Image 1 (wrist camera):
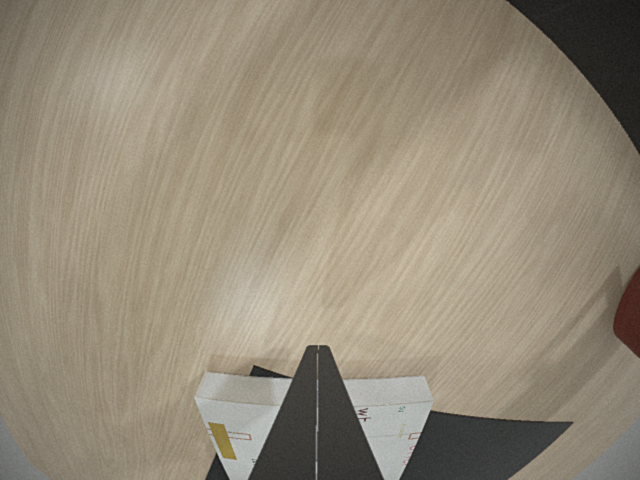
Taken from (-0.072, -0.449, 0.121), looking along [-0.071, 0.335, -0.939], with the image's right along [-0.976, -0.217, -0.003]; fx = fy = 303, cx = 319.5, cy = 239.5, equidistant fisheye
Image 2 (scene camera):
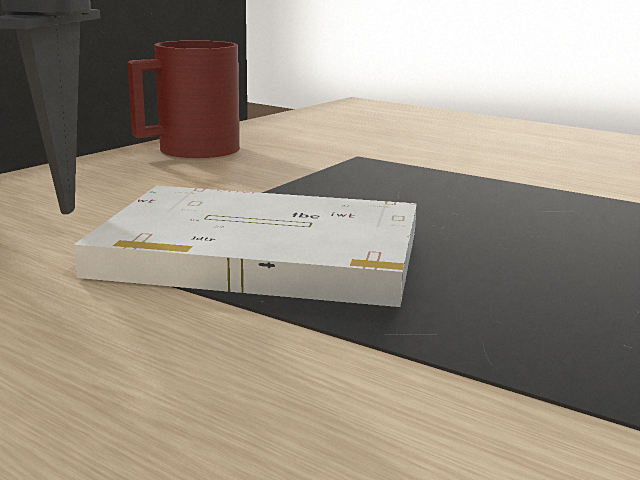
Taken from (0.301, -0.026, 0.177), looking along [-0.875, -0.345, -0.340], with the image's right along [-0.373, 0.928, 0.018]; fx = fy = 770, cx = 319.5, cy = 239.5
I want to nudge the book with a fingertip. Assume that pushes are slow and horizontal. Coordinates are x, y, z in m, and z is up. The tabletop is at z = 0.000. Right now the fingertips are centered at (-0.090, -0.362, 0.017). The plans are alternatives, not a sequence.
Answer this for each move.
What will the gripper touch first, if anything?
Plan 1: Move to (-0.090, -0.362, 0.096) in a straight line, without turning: Nothing
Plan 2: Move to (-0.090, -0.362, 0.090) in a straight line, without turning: Nothing
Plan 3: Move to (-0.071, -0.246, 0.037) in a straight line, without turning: Nothing
